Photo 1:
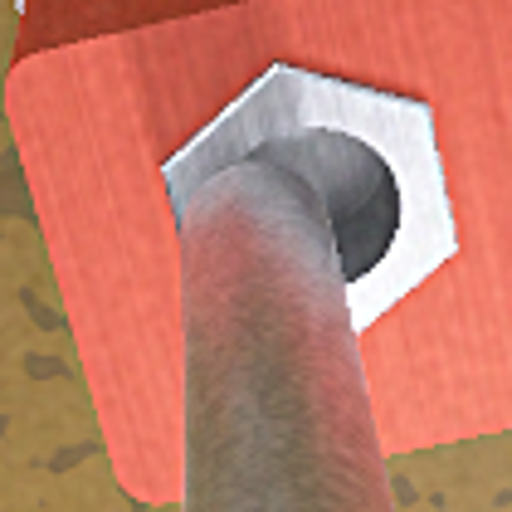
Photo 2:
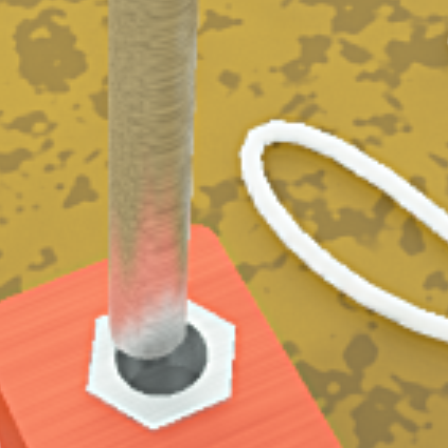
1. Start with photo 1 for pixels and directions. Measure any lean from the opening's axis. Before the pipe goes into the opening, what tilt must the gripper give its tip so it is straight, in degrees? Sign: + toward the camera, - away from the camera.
+4°
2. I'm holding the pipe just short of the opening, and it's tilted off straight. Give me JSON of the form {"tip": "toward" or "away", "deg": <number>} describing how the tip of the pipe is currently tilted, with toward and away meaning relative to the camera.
{"tip": "away", "deg": 4}
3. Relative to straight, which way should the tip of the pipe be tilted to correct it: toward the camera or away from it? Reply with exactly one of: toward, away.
toward
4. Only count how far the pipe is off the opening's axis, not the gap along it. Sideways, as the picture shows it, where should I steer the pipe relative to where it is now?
Further right
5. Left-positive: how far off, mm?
5.1 mm
